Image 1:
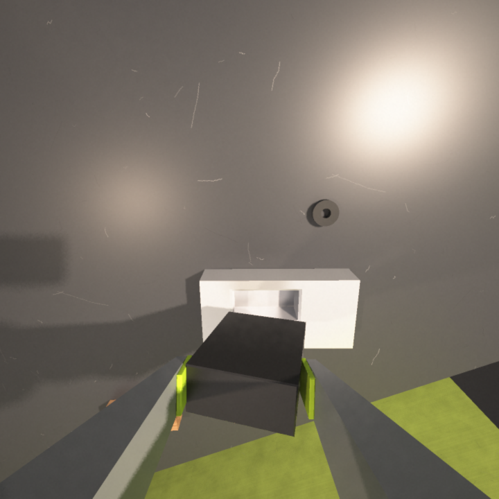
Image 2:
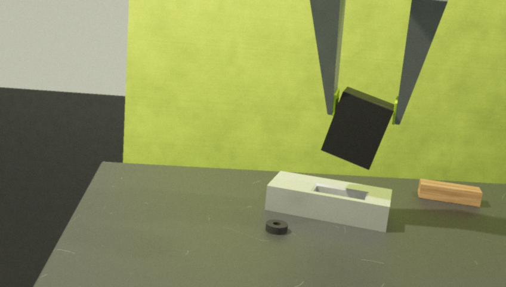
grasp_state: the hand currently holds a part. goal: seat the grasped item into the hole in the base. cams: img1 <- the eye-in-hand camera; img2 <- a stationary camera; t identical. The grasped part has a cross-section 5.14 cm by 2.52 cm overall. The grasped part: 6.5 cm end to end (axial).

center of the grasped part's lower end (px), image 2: [346, 156]
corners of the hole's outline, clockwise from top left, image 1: [232, 291], [299, 291], [298, 321], [232, 321]
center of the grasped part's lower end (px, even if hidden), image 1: [265, 333]
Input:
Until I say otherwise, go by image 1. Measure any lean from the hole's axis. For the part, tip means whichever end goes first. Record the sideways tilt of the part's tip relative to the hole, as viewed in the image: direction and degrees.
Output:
Right, 13°
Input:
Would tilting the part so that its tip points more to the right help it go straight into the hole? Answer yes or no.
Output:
no
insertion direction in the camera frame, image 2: [-0.09, 0.97, 0.23]
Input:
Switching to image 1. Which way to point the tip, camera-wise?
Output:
Toward the camera.
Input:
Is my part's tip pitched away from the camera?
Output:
Yes.
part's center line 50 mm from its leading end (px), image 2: [364, 111]
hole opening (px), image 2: [340, 191]
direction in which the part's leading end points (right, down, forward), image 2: [-0.28, 0.88, 0.38]
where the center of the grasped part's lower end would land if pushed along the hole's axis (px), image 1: [263, 307]
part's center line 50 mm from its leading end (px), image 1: [246, 379]
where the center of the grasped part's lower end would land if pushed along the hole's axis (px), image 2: [341, 191]
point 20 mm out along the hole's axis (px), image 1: [267, 319]
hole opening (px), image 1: [265, 306]
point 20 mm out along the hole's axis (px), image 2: [342, 172]
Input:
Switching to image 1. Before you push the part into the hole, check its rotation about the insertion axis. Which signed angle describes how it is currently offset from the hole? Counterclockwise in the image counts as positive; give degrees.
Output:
-2°
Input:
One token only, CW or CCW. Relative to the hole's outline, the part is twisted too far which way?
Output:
CW
